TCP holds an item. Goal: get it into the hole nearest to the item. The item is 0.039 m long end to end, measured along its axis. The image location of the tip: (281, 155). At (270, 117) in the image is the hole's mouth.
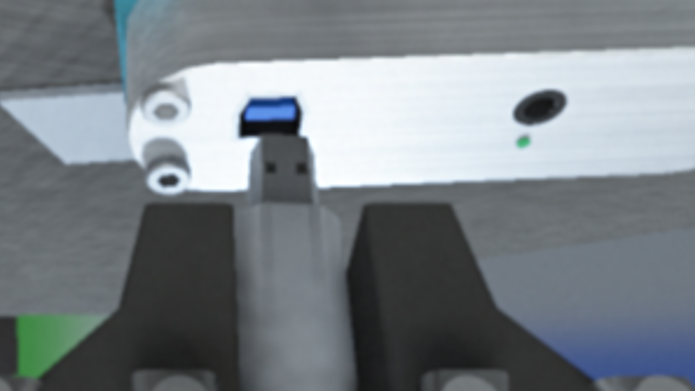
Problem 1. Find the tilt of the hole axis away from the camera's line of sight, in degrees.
48°

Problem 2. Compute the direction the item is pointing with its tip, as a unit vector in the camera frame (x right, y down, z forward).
[0.03, -0.80, 0.60]

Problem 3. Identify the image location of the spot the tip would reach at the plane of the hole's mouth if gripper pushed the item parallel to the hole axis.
(273, 93)

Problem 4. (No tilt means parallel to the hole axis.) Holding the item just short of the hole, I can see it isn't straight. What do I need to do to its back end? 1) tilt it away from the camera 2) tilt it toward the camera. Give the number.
1

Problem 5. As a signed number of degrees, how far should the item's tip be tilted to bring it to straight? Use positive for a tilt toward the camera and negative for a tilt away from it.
+6°

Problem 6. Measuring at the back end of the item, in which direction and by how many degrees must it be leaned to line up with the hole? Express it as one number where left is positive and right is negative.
-3°

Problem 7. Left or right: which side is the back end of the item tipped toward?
Left

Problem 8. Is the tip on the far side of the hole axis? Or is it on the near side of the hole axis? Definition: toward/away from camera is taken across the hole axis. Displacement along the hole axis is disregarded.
near side

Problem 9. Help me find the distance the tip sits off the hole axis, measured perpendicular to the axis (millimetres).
4.5 mm
